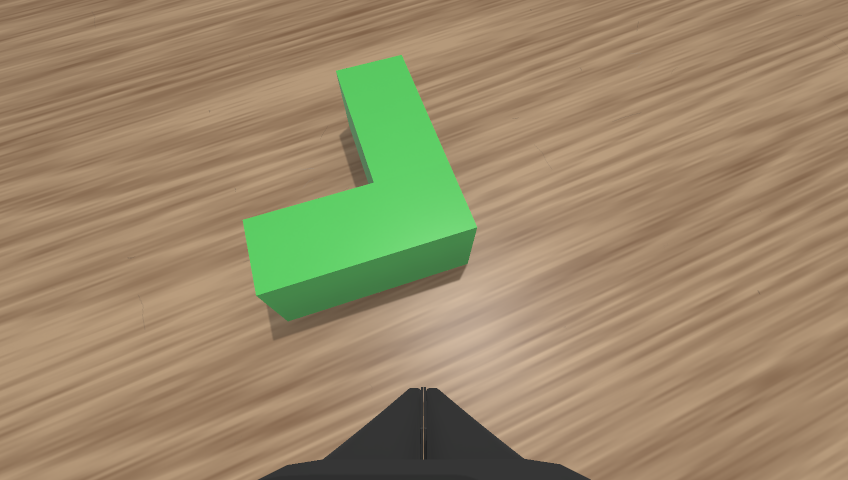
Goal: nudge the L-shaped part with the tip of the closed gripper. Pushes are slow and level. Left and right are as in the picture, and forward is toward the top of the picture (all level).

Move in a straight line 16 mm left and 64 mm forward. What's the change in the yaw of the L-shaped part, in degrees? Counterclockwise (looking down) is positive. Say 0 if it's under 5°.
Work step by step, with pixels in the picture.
The push goes from (423, 402) to (382, 228).
In the picture, it goes mostly up.
The center of mass is at (377, 196). Projected to the push's height, it's at (379, 203).
The push's line passes through the center of mass.
Pushing up, through the center of mass, slides it with almost no turn.
Answer: 0
